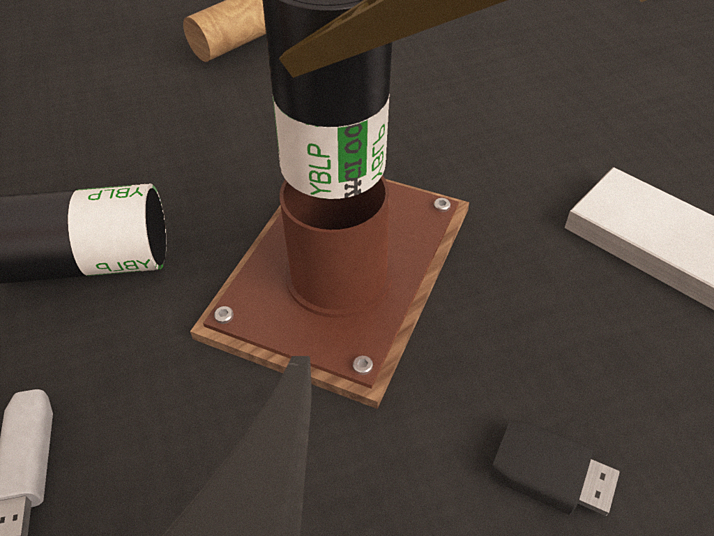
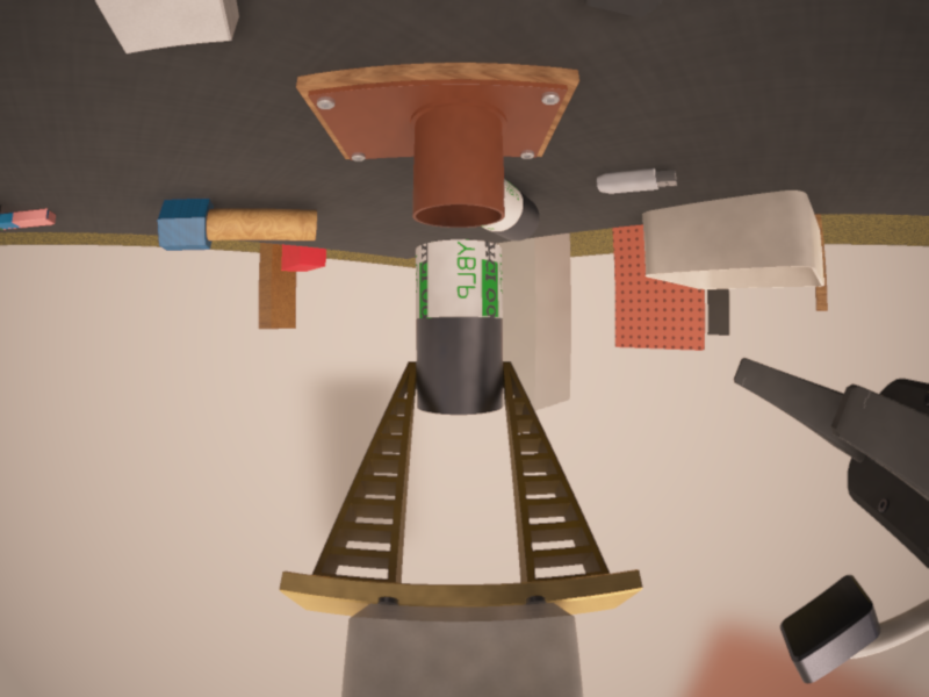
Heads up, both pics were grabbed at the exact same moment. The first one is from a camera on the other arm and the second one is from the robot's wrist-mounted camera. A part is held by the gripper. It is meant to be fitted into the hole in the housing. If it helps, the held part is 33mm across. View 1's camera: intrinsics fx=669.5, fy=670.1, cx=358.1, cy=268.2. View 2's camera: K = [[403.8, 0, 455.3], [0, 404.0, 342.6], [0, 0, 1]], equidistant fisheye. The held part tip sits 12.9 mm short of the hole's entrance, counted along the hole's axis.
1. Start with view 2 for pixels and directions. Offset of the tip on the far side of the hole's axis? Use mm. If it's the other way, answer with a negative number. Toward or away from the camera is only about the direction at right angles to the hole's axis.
0.0

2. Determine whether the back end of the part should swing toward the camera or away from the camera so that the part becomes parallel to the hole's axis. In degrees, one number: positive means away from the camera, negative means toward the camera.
2

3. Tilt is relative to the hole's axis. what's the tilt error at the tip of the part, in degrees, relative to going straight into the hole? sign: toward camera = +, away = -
-2°
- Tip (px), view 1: [332, 162]
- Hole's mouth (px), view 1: [334, 192]
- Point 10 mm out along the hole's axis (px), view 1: [333, 169]
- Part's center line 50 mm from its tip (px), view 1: [329, 14]
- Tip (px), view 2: [458, 248]
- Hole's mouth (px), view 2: [458, 216]
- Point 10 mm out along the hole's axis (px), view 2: [458, 241]
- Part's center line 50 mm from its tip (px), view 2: [459, 379]
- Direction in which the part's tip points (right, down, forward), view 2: [-0.01, -1.00, -0.02]
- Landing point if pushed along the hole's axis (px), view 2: [458, 216]
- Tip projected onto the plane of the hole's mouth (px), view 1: [334, 192]
